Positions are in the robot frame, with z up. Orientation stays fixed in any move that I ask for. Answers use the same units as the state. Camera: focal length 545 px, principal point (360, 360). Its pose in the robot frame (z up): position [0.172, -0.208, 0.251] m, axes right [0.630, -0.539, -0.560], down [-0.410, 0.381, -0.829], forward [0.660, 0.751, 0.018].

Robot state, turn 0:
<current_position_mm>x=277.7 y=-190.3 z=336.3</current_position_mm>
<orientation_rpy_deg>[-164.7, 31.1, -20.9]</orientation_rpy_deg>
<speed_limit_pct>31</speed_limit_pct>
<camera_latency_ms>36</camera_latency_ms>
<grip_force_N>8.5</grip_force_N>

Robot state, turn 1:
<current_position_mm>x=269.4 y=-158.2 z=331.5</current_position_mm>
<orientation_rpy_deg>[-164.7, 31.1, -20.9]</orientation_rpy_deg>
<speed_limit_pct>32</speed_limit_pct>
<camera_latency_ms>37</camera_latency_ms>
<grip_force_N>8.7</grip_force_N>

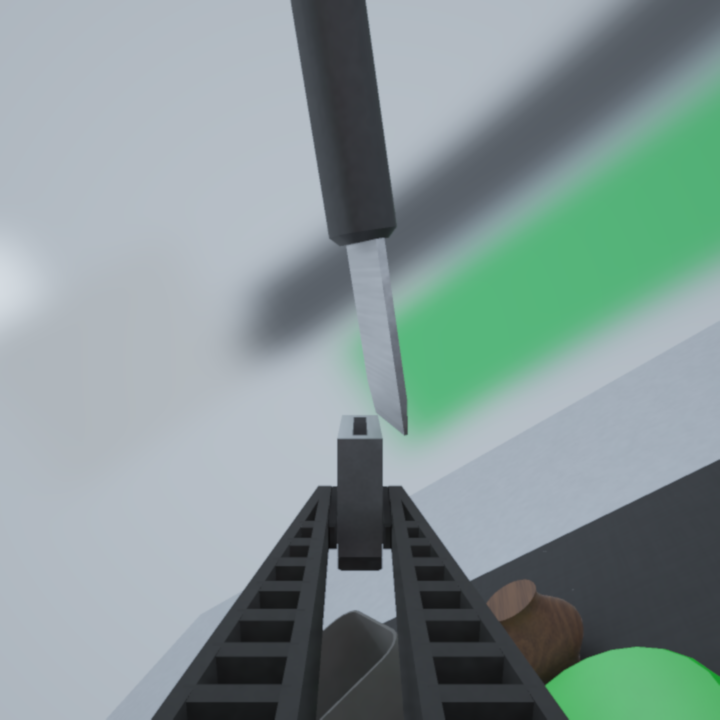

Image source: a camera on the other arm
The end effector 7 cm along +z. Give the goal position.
x=269.4 y=-158.2 z=401.5
